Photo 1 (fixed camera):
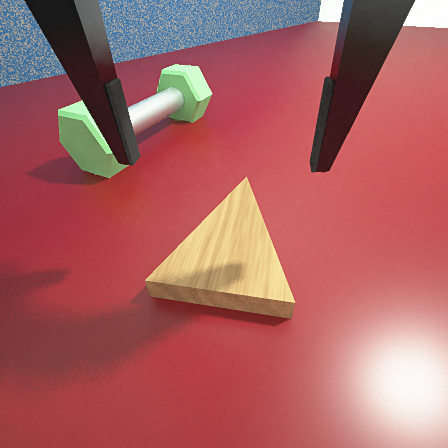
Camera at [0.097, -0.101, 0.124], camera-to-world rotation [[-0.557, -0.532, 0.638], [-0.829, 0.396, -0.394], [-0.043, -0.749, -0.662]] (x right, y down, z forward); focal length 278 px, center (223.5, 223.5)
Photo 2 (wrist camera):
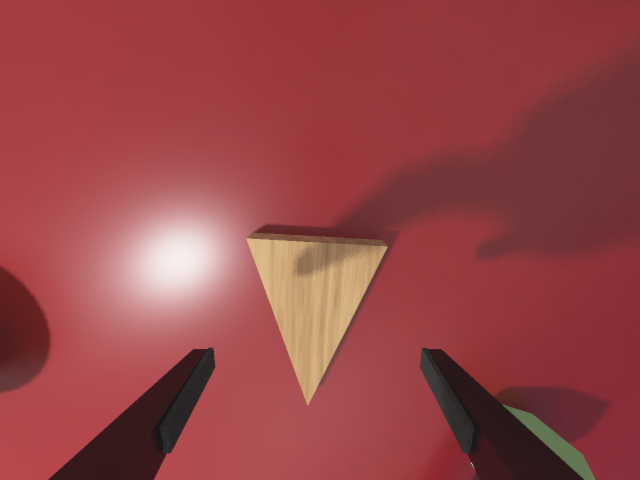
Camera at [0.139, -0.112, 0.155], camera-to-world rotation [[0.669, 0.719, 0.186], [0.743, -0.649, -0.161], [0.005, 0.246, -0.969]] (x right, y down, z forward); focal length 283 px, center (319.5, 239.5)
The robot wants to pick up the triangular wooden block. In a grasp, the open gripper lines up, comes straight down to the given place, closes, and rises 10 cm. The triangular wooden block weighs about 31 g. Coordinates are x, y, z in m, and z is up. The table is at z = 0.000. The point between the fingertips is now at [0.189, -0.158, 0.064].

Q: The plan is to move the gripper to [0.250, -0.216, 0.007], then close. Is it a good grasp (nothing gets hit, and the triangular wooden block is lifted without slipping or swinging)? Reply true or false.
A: false
